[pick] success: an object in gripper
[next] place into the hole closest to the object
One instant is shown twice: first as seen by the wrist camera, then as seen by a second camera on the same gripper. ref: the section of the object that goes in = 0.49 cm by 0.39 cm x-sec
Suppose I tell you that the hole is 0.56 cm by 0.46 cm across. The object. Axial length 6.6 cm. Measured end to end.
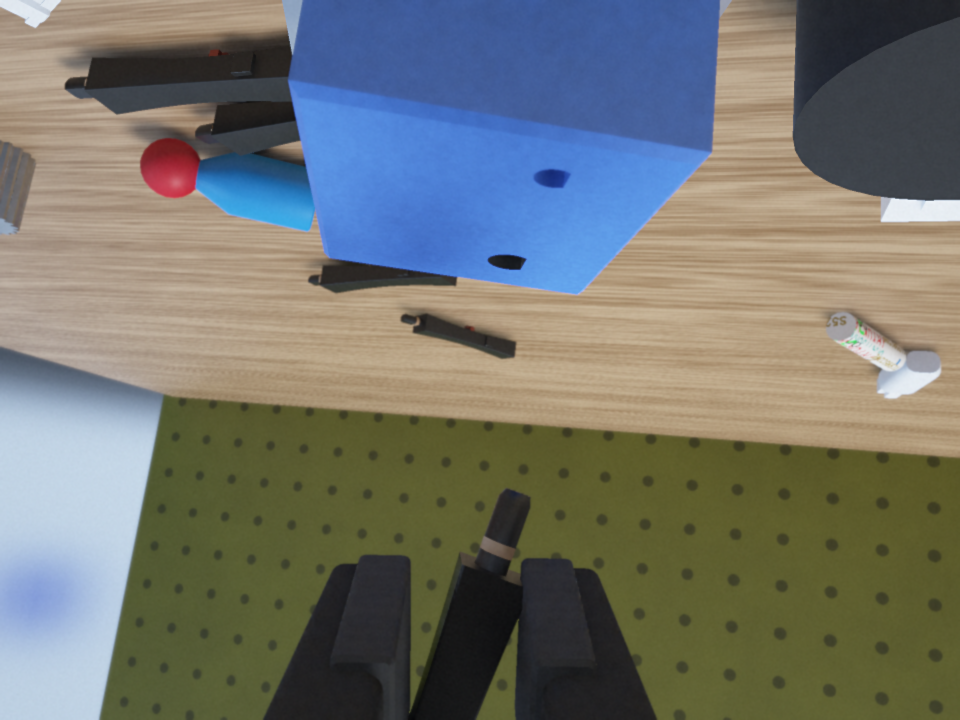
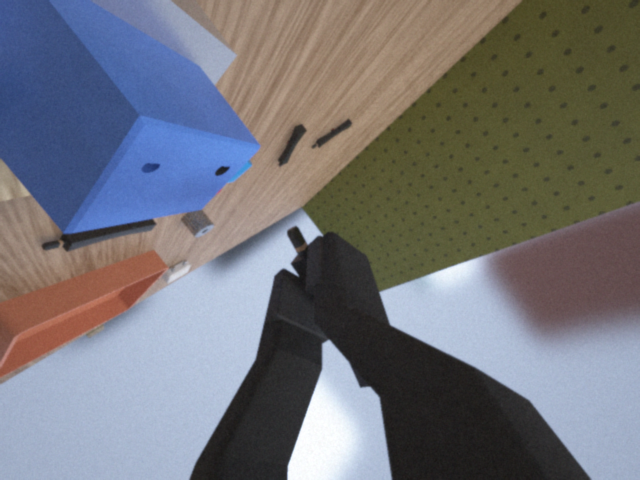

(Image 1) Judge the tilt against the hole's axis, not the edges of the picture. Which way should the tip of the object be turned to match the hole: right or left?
Left
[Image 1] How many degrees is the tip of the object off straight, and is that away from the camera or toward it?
4°, toward the camera
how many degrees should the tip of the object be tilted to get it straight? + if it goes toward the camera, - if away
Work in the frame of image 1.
-4°
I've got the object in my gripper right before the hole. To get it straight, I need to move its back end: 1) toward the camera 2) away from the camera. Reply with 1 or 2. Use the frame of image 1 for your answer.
1
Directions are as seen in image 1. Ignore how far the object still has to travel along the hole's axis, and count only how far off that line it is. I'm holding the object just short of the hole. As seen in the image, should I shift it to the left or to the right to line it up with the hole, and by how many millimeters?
To the left, 4.3 mm
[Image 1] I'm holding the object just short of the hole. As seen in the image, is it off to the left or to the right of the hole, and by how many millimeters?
To the right, 4.3 mm
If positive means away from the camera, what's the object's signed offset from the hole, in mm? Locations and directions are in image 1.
+4.5 mm
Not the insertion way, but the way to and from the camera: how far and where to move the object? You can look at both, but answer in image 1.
4.5 mm closer to the camera
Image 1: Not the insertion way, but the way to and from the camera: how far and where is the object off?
4.5 mm too far from the camera
